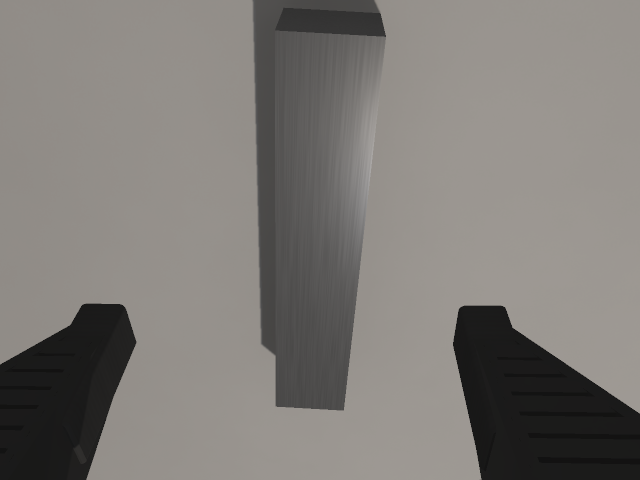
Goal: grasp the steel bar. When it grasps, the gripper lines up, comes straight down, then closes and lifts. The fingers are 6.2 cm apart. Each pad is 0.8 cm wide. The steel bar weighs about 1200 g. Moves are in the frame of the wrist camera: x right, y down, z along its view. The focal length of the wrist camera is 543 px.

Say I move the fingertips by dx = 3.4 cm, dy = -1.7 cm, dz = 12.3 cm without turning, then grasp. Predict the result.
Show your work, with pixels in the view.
Open fingertips: (313, 239) and (462, 239)
Their height above the table: 0.5 cm
Way in: a finger hits the steel bar at (307, 263).
Answer: A finger hits the steel bar on the way in.

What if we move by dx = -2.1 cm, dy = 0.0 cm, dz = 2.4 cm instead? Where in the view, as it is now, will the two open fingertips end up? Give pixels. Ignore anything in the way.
(79, 308) and (339, 309)
